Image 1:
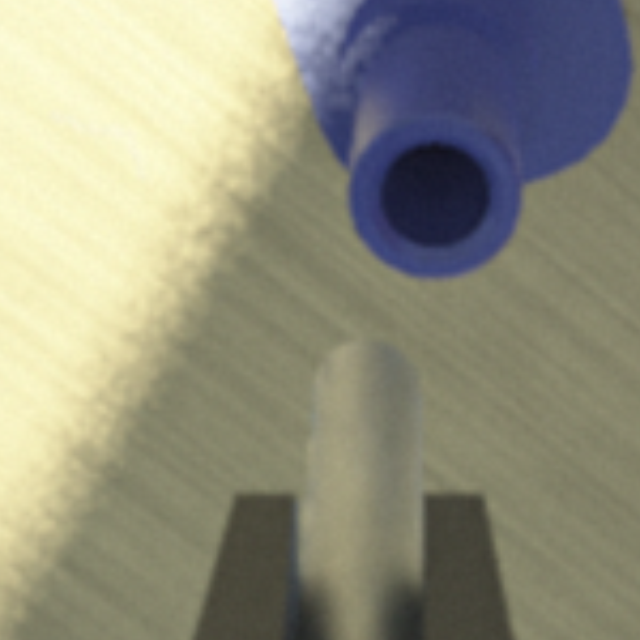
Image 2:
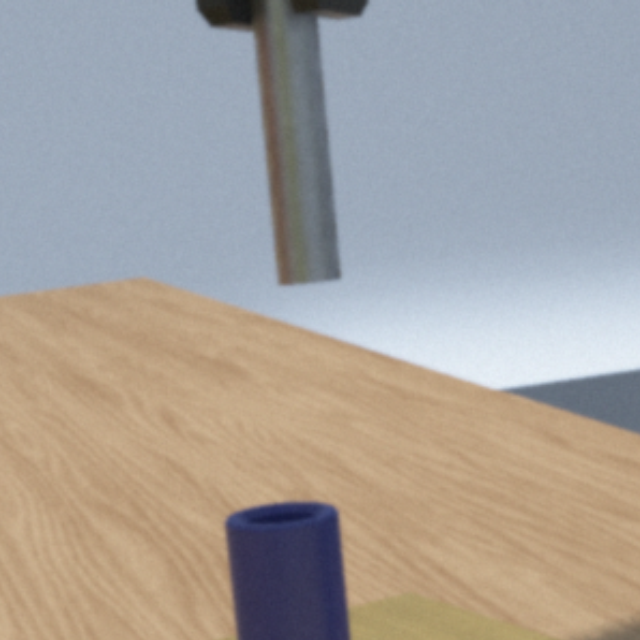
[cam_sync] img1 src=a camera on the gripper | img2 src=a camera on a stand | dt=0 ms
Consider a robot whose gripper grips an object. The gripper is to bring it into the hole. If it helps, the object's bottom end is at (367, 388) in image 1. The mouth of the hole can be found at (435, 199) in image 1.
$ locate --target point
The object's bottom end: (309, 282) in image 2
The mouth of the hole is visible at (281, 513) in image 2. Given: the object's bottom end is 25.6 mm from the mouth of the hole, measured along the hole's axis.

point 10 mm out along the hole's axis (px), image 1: (434, 243)
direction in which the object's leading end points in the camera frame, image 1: [0.00, -0.48, 0.88]
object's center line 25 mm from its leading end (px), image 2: (288, 55)
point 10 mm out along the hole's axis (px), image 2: (272, 427)
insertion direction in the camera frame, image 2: [0.12, 0.97, 0.21]
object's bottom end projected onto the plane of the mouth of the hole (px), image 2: (330, 503)
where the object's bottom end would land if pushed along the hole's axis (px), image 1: (378, 259)

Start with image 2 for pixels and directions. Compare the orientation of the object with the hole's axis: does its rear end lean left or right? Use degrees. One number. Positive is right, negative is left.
0

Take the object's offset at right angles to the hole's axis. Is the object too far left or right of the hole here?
right

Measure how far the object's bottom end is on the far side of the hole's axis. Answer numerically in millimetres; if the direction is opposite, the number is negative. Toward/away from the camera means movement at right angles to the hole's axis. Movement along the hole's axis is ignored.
3

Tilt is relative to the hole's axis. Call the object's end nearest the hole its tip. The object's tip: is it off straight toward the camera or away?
Toward, by 3°.

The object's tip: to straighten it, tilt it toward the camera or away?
Away, by 3°.

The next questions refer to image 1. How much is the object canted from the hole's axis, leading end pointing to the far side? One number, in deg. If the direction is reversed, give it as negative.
-3
